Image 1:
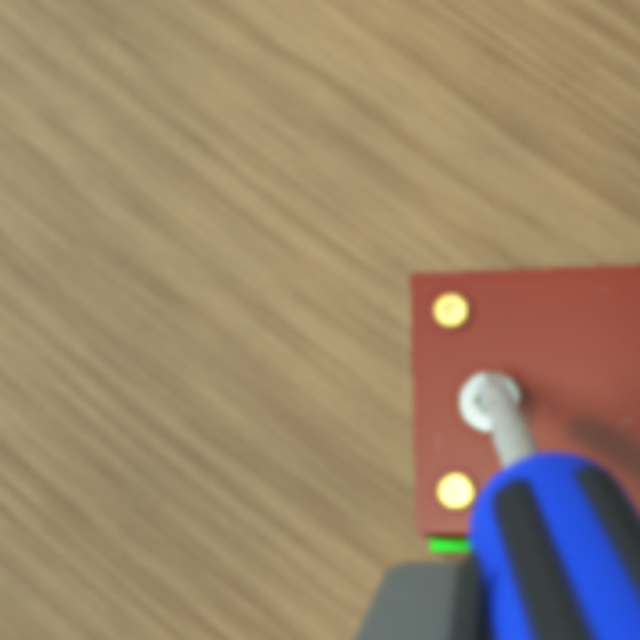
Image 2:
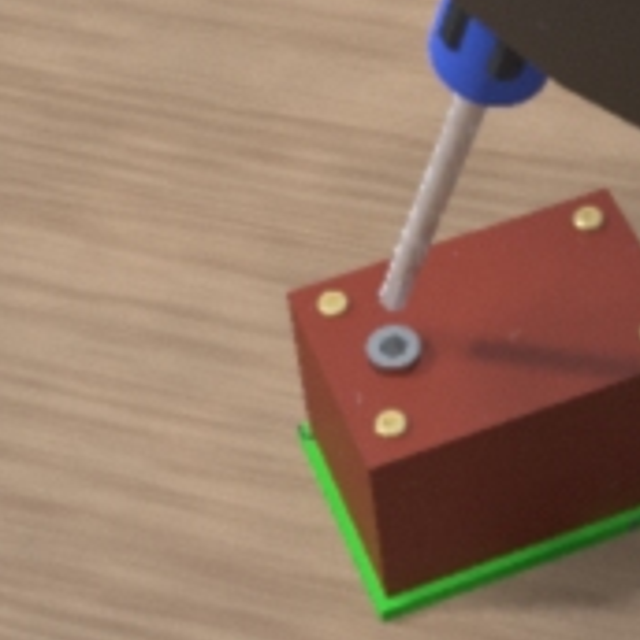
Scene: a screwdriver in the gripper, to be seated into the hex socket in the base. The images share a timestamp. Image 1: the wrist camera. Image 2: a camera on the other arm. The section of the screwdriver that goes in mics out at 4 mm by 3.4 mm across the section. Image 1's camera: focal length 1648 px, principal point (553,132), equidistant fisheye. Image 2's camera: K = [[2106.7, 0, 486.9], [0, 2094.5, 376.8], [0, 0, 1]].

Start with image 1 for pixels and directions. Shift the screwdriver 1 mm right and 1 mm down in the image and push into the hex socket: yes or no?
No. That move goes the wrong way. Tilt the screwdriver's top 8 deg left and 18 deg up in the image, pivoting on its lower end. Shift the screwdriver 1 mm left and 1 mm down in the image. Then slide it straight in.

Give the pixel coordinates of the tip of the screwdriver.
(492,386)

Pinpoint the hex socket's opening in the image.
(489,401)

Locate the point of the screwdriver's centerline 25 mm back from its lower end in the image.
(509,429)

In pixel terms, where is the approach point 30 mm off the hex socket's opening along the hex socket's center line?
(472,372)

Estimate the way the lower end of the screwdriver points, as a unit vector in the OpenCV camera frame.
[-0.11, -0.04, 0.99]

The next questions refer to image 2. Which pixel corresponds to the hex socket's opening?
(393,346)

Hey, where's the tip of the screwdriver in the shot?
(392,299)

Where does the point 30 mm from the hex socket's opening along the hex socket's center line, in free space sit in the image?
(377,207)

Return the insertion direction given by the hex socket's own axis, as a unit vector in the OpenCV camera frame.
[0.03, 0.61, 0.79]

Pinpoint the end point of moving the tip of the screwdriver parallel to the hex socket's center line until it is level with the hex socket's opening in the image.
(397,340)

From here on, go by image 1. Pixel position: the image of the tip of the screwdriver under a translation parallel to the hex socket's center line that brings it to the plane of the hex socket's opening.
(496,395)
